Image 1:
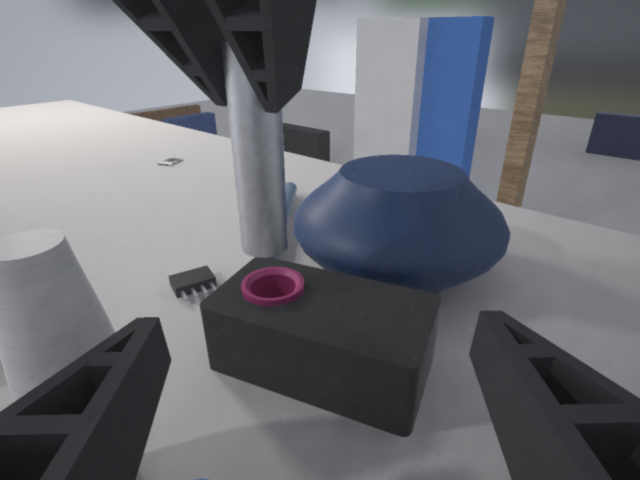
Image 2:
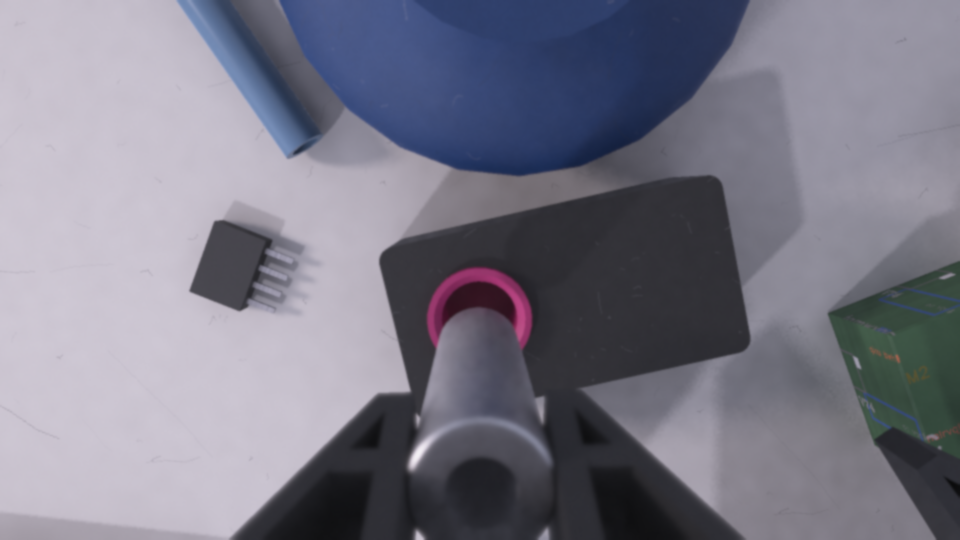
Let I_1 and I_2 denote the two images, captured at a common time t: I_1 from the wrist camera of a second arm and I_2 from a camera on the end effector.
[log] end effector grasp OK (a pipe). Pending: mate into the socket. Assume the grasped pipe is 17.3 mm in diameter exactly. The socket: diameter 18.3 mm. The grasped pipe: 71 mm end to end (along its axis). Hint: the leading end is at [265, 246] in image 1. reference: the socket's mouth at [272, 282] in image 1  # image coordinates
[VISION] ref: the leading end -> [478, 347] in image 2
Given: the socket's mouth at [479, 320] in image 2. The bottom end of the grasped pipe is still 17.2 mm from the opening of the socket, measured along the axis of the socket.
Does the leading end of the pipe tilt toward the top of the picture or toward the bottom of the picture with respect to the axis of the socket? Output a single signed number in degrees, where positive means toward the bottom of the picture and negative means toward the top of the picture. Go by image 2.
0
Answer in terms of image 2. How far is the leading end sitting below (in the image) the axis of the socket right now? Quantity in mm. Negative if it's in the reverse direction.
2.6
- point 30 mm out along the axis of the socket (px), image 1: [268, 213]
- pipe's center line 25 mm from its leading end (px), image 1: [260, 183]
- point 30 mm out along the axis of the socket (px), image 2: [479, 349]
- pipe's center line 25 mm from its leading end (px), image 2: [479, 379]
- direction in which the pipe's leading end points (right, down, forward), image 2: [-0.01, -0.12, 0.99]
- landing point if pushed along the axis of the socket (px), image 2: [478, 330]
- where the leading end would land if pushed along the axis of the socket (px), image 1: [268, 285]
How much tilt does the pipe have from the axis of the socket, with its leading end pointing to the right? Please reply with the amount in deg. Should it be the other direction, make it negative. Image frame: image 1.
0
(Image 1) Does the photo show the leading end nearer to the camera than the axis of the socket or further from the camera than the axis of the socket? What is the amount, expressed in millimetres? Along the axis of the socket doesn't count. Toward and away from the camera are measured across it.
1.7 mm nearer
